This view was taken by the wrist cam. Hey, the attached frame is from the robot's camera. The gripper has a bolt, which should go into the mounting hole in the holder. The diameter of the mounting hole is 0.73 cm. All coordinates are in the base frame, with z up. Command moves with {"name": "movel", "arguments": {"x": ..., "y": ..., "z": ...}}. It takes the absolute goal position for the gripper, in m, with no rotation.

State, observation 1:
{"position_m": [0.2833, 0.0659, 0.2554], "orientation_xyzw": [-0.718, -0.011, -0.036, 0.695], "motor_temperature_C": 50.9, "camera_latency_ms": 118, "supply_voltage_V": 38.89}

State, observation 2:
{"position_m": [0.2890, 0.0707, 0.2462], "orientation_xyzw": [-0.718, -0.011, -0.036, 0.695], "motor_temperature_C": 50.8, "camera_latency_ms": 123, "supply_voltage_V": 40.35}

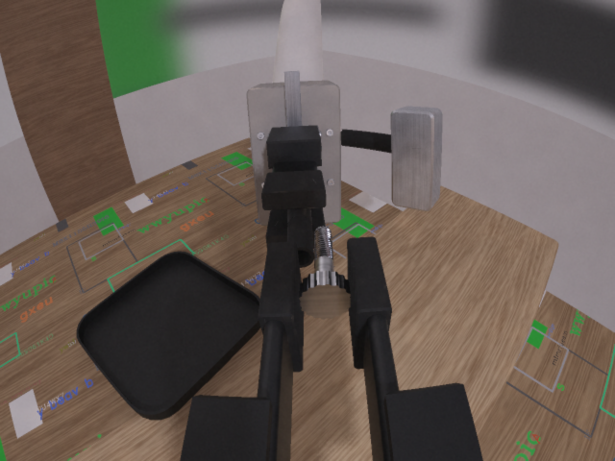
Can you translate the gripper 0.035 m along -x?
{"name": "movel", "arguments": {"x": 0.2540, "y": 0.0707, "z": 0.2462}}
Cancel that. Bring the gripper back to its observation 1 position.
{"name": "movel", "arguments": {"x": 0.2833, "y": 0.0659, "z": 0.2554}}
